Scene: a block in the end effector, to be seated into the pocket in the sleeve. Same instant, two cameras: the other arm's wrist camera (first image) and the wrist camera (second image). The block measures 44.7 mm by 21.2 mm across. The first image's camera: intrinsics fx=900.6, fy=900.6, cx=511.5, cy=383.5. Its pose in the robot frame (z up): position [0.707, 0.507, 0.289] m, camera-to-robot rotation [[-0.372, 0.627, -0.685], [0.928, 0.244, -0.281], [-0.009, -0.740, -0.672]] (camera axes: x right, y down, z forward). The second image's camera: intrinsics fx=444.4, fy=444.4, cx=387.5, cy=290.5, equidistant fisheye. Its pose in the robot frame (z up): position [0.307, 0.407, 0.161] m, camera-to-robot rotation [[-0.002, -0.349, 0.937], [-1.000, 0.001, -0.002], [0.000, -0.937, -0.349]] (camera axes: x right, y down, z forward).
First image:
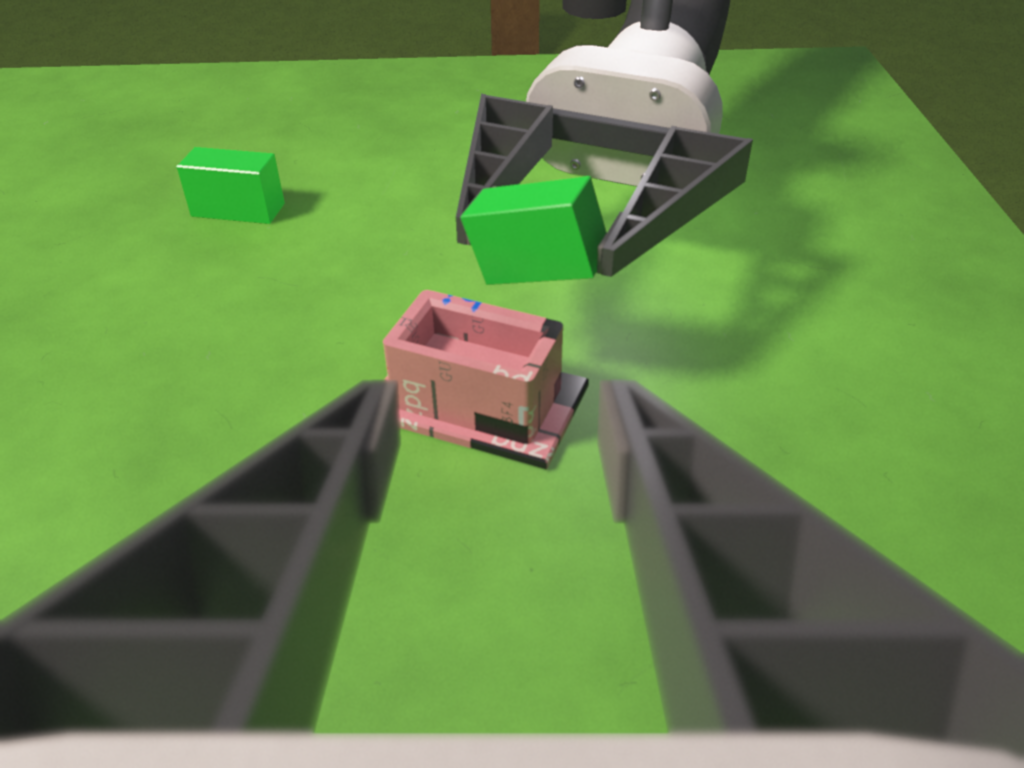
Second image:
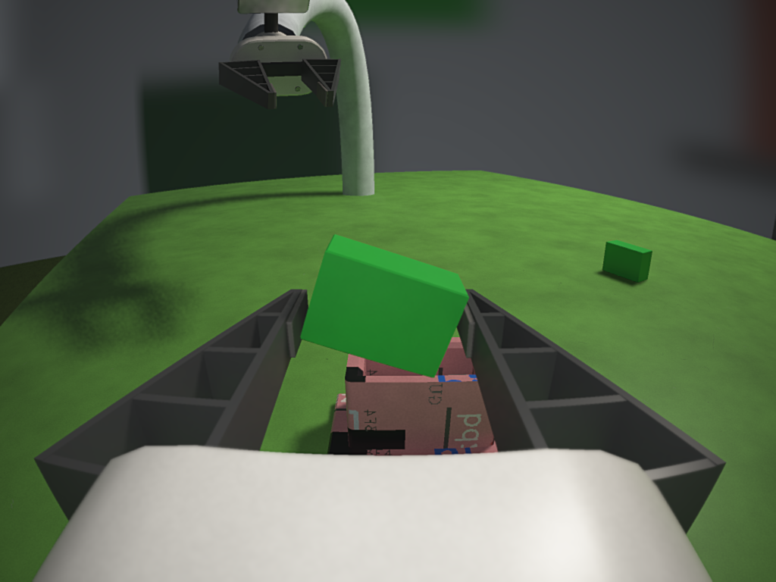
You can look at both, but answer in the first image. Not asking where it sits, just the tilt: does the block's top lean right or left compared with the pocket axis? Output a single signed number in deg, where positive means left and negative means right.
17
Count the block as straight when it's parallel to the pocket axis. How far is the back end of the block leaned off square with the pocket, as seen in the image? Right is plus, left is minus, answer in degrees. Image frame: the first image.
-17°
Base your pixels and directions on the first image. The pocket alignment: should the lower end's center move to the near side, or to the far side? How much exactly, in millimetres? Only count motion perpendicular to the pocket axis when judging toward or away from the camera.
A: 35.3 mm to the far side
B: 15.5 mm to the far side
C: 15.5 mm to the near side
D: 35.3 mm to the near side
C
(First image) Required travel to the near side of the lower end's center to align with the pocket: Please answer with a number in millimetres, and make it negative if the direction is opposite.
15.5
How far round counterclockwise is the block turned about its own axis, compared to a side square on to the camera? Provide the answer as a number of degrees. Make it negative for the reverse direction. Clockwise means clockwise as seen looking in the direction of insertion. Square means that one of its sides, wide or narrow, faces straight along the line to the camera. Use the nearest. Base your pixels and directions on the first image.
-30
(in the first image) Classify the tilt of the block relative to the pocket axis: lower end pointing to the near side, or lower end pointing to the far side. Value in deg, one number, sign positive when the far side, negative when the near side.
-7
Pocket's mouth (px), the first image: [474, 332]
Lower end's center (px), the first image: [548, 267]
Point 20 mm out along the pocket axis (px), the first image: [472, 290]
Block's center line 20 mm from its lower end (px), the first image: [532, 221]
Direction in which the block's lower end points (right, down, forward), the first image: [0.30, 0.78, 0.55]
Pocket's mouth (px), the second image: [422, 357]
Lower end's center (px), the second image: [368, 344]
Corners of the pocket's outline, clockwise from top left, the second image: [365, 344], [474, 343], [485, 371], [362, 373]
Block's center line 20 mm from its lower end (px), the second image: [387, 292]
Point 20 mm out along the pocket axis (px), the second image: [424, 312]
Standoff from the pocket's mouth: 19.0 mm
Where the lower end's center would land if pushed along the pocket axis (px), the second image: [370, 392]
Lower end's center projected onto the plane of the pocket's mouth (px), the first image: [547, 307]
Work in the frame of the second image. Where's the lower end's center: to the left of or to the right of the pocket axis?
Left
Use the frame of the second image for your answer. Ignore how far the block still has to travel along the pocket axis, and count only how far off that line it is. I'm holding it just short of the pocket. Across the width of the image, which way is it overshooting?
To the left.
